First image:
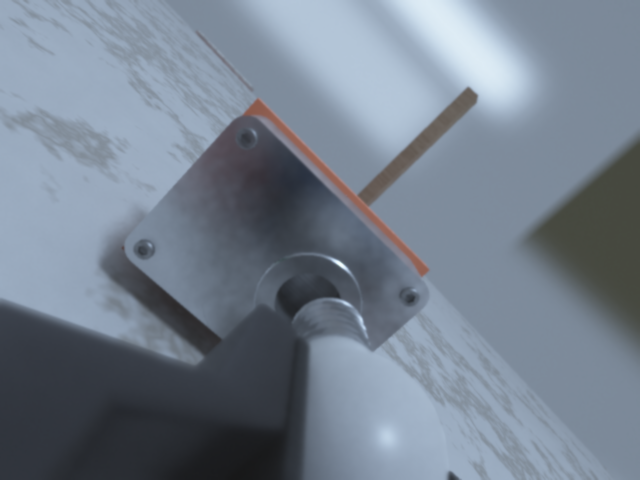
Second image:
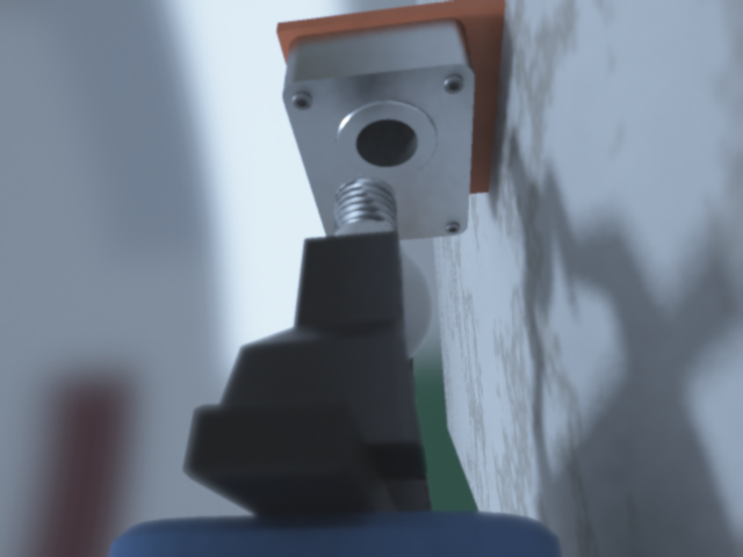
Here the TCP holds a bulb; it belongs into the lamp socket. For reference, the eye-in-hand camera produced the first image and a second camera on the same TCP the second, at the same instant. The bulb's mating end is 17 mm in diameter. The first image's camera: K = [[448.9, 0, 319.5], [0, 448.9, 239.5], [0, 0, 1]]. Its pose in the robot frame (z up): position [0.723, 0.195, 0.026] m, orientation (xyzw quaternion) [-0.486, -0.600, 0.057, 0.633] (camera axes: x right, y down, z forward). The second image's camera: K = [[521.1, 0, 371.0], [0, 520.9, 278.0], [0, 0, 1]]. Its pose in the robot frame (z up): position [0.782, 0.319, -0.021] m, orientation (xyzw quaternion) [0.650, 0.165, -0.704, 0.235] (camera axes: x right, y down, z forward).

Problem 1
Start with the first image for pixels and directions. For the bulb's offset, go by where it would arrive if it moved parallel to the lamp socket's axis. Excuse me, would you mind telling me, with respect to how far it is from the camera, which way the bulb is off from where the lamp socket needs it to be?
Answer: Too near the camera

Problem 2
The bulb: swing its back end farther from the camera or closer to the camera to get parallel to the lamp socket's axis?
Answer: closer

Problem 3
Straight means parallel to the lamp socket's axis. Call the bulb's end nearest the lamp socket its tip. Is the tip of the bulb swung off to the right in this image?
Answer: No.

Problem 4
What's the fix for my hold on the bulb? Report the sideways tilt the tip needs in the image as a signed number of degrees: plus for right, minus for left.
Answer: 3.0°
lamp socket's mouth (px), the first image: (308, 305)
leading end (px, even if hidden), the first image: (327, 329)
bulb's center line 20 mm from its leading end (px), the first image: (333, 385)
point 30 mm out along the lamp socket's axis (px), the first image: (303, 362)
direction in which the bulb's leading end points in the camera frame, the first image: [-0.04, -0.32, 0.95]
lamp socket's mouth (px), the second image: (387, 144)
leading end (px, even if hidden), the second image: (365, 198)
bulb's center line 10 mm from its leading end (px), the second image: (365, 225)
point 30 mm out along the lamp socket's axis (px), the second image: (389, 222)
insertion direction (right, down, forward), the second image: [0.00, -0.83, 0.56]
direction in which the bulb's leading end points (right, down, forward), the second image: [0.00, -0.78, 0.62]
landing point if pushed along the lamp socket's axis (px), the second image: (365, 143)
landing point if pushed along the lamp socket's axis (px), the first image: (326, 293)

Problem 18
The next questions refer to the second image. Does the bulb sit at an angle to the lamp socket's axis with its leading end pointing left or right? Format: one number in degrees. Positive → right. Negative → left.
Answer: -0.1

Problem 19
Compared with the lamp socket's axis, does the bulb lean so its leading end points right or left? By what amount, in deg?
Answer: 0.1° left
